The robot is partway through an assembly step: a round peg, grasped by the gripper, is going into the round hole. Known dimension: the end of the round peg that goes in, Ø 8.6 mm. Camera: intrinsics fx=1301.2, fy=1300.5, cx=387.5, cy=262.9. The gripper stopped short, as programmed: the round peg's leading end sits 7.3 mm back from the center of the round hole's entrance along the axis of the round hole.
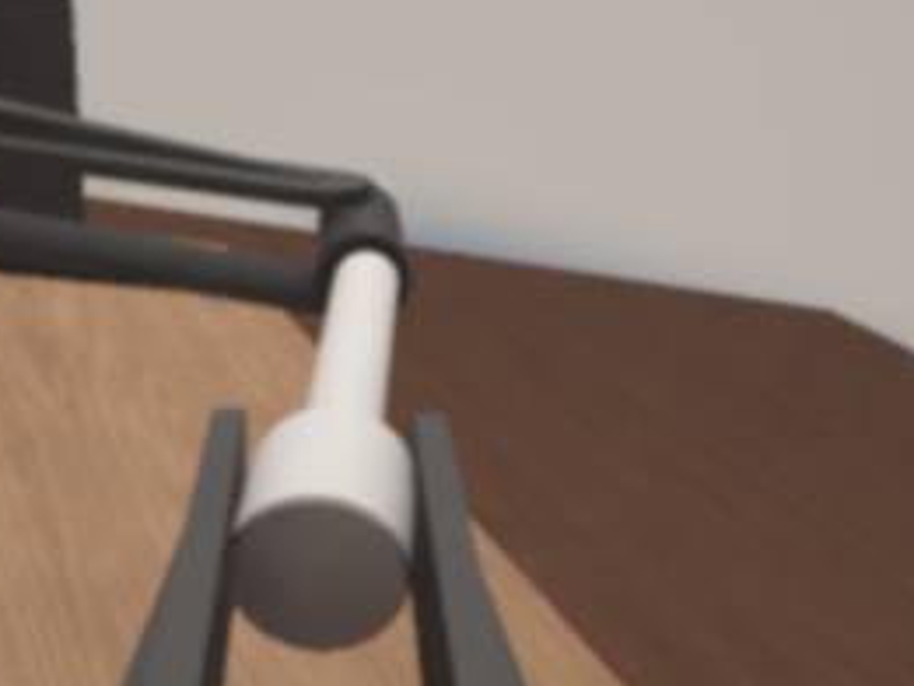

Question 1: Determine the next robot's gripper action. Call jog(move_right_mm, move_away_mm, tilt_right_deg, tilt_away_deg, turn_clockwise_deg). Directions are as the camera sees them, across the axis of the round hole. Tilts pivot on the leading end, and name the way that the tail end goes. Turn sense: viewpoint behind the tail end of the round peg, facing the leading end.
jog(-0.3, 1.9, 5, -3, 0)
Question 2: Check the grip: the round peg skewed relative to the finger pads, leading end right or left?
right
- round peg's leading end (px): (366, 282)
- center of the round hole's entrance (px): (363, 279)
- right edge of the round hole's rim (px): (394, 276)
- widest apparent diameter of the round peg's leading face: 61 px
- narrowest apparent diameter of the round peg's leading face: 57 px
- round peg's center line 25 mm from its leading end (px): (353, 356)
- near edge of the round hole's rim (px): (361, 250)
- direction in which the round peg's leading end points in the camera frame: [0.05, -0.35, 0.94]
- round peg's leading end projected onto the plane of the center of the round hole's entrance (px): (365, 267)
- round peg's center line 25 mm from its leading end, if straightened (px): (372, 343)
